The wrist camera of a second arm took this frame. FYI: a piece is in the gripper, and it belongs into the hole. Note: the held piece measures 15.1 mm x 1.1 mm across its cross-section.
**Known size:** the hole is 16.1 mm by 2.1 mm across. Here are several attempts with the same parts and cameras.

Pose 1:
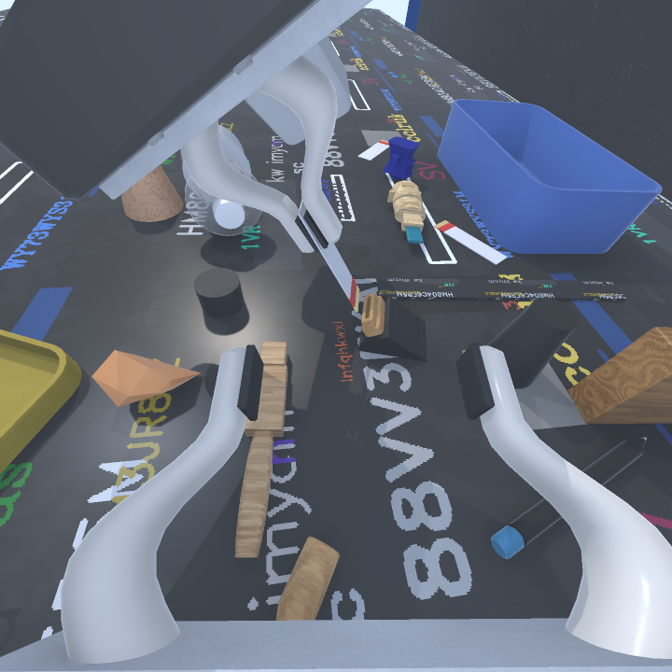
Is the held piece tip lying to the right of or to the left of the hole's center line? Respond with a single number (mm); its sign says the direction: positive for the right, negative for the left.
-2.7

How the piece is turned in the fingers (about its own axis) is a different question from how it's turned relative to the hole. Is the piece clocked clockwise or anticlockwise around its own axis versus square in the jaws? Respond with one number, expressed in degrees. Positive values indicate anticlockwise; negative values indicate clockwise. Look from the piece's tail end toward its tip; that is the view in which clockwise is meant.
1

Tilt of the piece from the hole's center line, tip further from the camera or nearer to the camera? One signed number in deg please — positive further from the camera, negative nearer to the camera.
7
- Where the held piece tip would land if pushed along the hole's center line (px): (362, 307)

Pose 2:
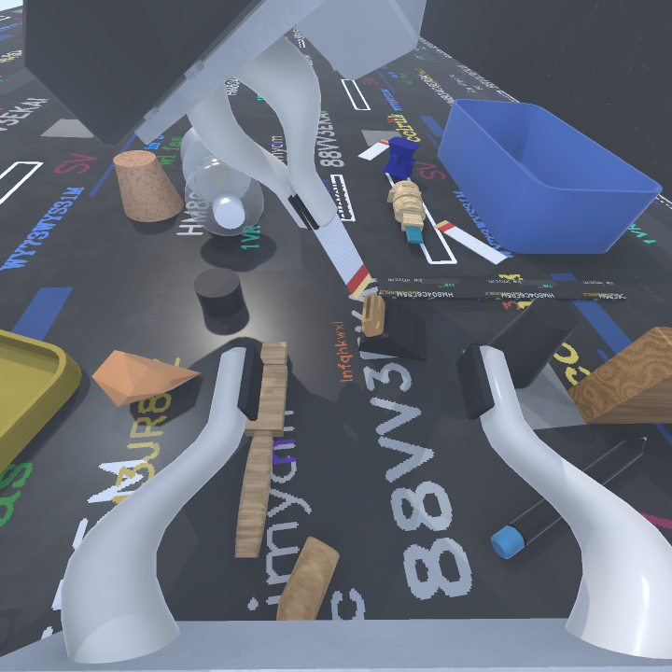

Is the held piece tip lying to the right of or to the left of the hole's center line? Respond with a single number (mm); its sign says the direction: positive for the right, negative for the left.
2.7

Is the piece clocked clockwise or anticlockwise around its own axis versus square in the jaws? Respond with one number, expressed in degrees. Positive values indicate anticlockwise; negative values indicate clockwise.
0

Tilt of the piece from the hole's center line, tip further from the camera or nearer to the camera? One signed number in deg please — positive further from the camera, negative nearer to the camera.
-3
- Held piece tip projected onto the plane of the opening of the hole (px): (372, 304)

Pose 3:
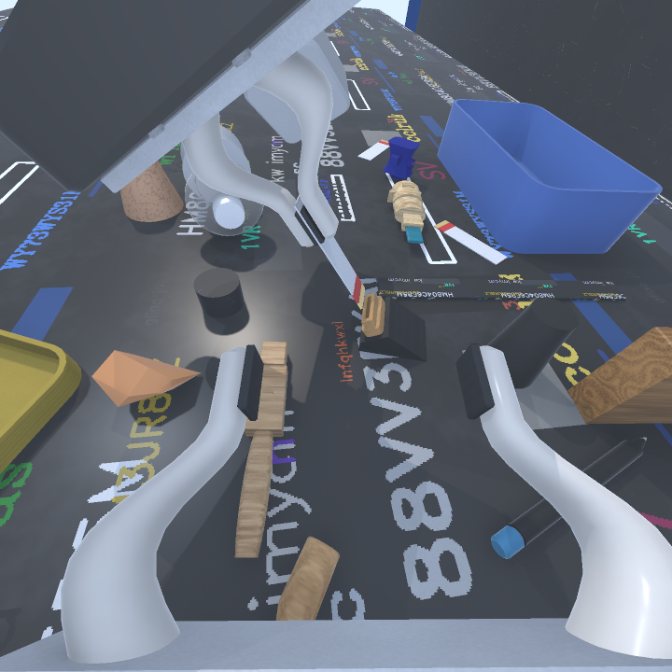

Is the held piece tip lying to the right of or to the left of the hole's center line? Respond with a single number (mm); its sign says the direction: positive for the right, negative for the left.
0.0

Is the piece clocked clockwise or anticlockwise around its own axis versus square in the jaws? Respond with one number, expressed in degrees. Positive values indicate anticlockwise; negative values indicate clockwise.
0

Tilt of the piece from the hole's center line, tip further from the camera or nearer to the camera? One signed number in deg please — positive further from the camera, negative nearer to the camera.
0
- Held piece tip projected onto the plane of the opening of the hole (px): (368, 306)

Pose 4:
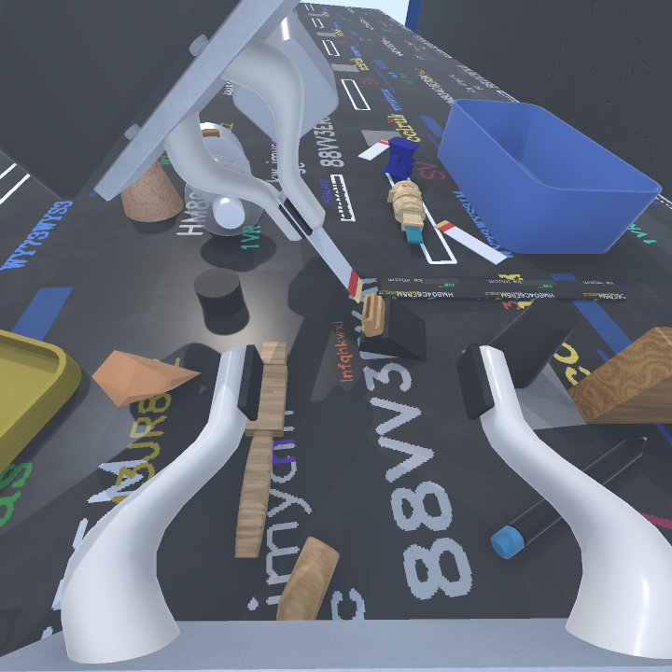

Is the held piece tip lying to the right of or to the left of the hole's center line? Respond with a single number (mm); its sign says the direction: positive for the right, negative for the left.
0.5

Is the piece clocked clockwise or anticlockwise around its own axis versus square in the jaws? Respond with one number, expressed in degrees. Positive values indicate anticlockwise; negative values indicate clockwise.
0

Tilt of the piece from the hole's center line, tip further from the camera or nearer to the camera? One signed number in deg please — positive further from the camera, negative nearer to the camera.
-4
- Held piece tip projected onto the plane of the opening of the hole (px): (369, 307)

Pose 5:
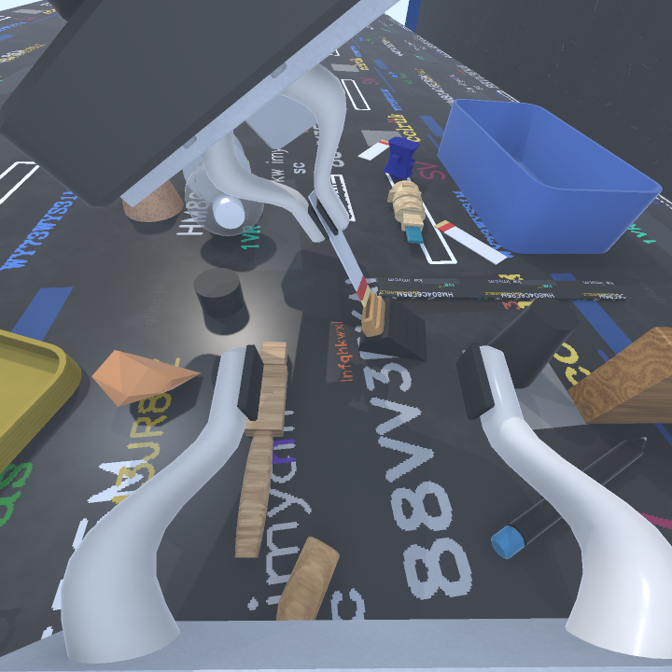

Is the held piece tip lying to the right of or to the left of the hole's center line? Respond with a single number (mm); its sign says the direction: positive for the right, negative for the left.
2.0

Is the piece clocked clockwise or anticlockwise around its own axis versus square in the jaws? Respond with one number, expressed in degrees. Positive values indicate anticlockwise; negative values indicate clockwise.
-10

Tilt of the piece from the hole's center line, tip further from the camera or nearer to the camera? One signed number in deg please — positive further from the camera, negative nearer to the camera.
-9
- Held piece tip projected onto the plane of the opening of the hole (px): (368, 300)

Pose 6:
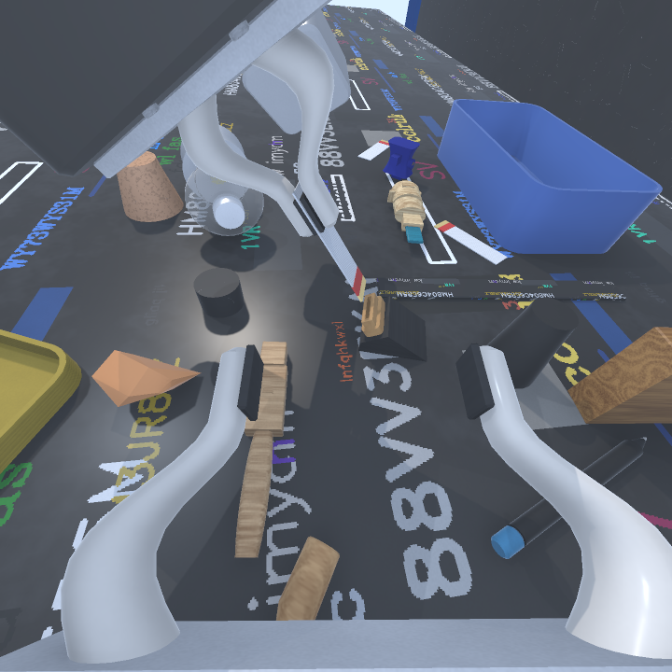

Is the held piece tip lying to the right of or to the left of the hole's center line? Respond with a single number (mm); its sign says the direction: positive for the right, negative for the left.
2.2

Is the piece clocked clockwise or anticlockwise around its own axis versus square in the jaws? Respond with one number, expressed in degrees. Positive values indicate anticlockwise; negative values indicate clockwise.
-2

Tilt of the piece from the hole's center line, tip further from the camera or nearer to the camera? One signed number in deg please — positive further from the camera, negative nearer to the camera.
0
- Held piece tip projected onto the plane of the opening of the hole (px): (371, 304)

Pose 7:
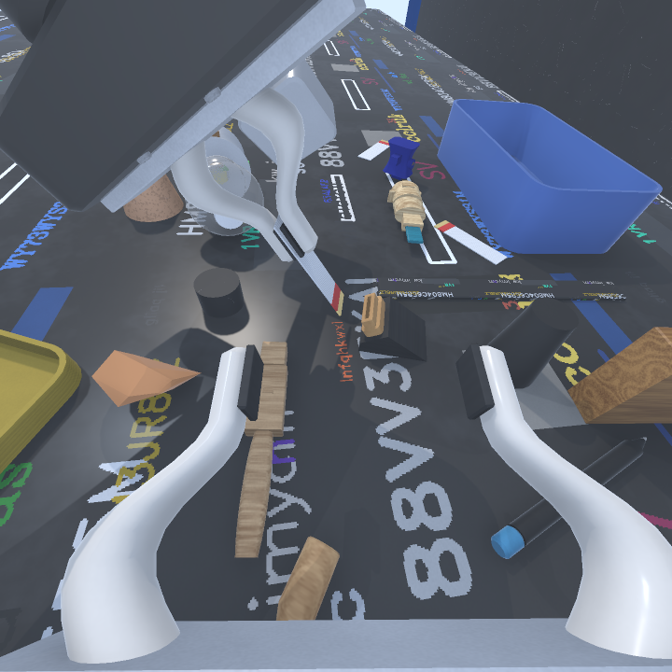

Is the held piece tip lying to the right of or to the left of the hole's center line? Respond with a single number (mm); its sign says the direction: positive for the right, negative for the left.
-11.2

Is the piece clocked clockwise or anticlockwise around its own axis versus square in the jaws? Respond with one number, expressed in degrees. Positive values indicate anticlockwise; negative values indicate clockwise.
0

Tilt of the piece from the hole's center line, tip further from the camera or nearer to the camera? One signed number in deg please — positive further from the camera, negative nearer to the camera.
4
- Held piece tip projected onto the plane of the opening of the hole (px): (344, 308)
